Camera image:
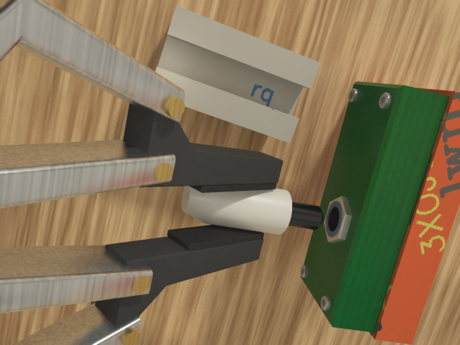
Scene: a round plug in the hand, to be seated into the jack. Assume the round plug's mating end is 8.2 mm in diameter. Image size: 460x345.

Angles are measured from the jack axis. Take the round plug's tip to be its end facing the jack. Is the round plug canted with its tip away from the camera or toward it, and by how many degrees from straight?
Tip away from the camera, 7°
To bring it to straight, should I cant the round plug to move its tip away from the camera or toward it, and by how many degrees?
Tip toward the camera, 7°
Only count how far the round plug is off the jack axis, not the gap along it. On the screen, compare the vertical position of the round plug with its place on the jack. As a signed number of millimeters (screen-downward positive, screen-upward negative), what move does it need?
-0.6 mm
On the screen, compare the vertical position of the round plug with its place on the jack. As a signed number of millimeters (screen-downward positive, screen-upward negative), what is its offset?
+0.6 mm
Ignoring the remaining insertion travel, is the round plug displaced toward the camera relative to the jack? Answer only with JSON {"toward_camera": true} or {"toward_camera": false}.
{"toward_camera": true}
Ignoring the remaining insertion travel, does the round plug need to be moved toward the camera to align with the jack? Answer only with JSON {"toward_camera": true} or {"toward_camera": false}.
{"toward_camera": false}
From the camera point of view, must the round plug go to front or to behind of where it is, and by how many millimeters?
To behind, 2.7 mm
